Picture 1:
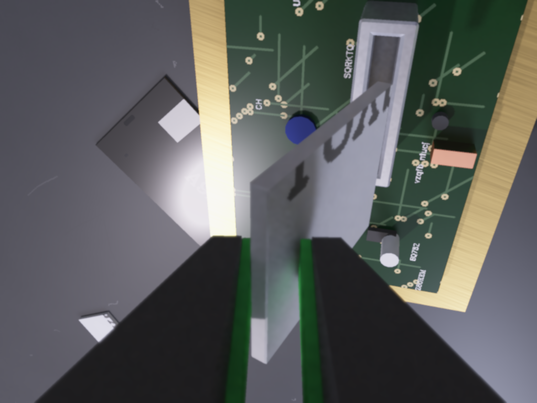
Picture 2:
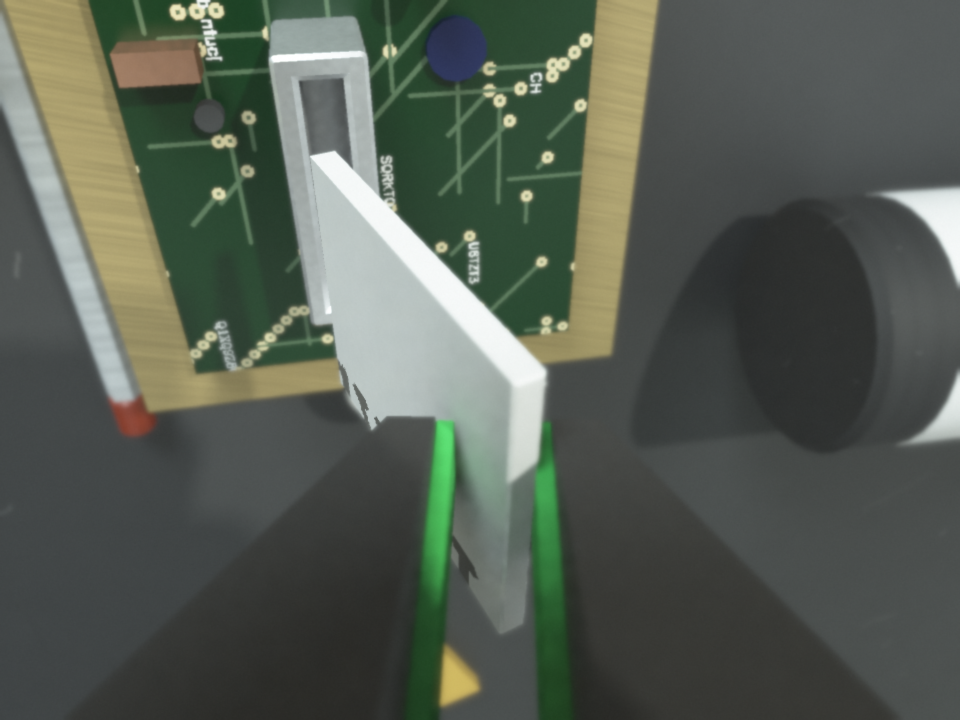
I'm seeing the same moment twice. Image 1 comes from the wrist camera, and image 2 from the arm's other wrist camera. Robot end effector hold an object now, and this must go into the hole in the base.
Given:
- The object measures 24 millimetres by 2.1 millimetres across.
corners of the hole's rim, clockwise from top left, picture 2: (298, 82), (343, 79), (367, 304), (330, 308)
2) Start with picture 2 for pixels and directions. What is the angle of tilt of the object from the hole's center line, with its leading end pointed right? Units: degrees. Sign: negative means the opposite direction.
-18
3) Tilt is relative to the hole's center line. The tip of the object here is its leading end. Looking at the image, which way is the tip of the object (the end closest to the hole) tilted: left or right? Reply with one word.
left
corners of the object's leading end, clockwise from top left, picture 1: (378, 80), (393, 83), (369, 225), (357, 221)
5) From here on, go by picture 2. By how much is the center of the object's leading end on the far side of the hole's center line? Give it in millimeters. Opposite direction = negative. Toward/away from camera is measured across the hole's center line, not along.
-1
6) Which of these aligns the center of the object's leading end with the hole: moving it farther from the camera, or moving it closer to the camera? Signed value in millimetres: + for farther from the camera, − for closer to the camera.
+1
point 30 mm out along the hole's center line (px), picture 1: (361, 208)
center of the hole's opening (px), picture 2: (336, 204)
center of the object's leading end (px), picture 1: (373, 159)
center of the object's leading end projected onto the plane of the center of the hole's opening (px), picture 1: (379, 115)
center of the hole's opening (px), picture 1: (375, 112)
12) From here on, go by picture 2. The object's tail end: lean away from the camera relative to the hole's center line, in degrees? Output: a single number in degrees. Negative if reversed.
+1
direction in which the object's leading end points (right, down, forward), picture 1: [0.53, -0.47, 0.71]
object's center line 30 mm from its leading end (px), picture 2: (504, 502)
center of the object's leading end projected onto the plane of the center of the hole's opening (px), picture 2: (329, 200)
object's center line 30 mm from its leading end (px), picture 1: (268, 275)
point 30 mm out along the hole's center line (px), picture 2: (355, 376)
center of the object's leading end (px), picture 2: (337, 277)
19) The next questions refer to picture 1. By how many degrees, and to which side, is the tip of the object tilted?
18° to the right
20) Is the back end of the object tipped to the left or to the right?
left
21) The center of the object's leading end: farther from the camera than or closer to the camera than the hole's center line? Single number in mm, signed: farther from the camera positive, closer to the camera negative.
+1
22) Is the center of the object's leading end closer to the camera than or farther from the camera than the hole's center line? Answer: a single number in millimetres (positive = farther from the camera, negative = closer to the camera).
+1
